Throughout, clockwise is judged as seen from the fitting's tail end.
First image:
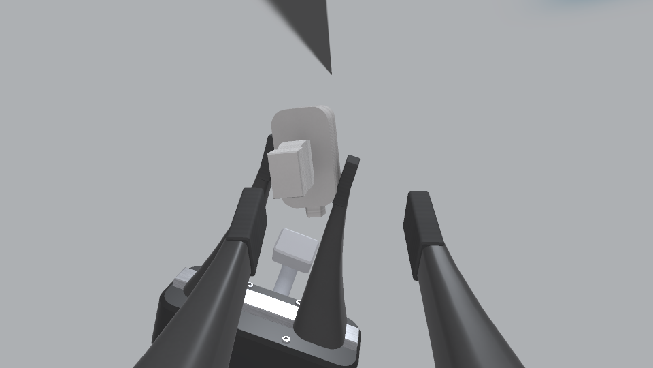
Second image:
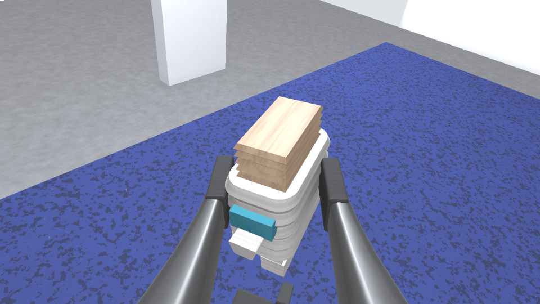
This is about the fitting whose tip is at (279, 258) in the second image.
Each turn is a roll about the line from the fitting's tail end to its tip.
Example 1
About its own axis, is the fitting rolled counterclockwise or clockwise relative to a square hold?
Clockwise
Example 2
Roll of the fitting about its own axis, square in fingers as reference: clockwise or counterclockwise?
Clockwise
